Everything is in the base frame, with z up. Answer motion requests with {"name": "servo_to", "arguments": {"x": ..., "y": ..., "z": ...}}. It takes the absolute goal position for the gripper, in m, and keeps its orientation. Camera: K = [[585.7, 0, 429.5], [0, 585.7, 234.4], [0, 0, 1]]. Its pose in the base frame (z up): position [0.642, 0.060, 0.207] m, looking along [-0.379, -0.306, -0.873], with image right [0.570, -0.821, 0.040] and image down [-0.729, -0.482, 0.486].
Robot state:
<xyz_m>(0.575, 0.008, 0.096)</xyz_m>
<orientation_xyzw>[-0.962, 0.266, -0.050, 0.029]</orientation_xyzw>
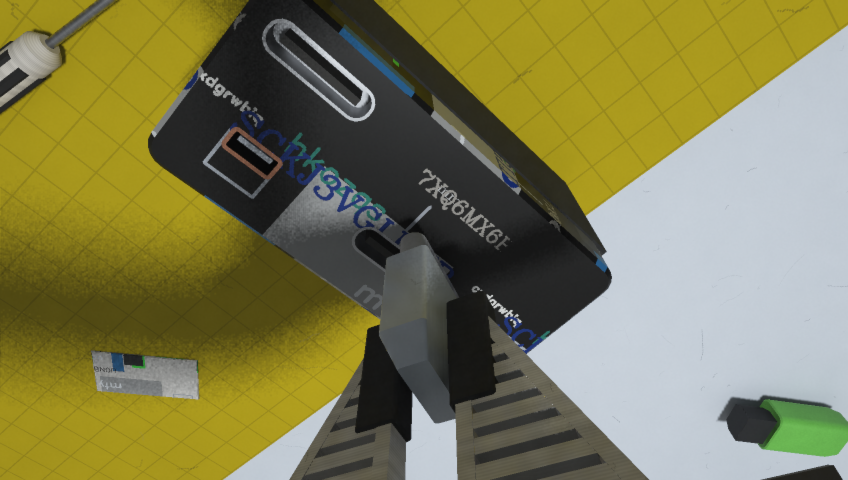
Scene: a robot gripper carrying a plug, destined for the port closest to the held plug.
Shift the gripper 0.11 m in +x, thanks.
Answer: {"name": "servo_to", "arguments": {"x": 0.685, "y": 0.008, "z": 0.096}}
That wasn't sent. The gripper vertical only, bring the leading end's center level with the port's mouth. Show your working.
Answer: Now at (0.575, 0.008, 0.096)
Move by (0.000, 0.000, -0.007)
x: 0.575 + 0.000 = 0.575
y: 0.008 + 0.000 = 0.008
z: 0.096 - 0.007 = 0.089
Final answer: {"name": "servo_to", "arguments": {"x": 0.575, "y": 0.008, "z": 0.089}}
